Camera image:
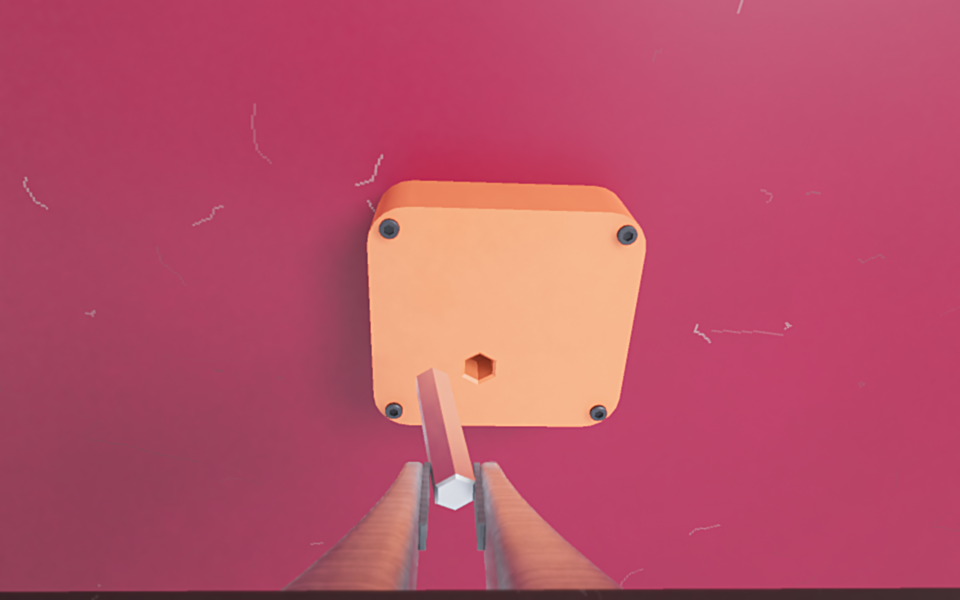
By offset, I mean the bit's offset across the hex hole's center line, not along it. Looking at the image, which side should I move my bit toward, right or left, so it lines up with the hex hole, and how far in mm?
Right, 11.9 mm

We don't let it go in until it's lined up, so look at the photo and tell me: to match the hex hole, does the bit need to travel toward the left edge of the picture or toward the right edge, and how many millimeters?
Toward the right edge, 11.9 mm

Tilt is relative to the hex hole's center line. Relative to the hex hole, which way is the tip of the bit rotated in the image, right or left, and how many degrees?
Left, 8.3 degrees

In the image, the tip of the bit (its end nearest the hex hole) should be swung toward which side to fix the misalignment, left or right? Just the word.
right

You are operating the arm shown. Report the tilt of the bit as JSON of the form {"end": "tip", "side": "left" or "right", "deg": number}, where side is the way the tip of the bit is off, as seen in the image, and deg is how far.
{"end": "tip", "side": "left", "deg": 8.3}

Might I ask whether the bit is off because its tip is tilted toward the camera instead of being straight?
No

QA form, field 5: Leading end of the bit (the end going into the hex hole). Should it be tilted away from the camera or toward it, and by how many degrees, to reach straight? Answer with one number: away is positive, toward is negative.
-1.9°

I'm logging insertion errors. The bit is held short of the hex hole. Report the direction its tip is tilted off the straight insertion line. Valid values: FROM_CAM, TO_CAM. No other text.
FROM_CAM

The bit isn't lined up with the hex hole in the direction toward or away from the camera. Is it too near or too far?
Too near
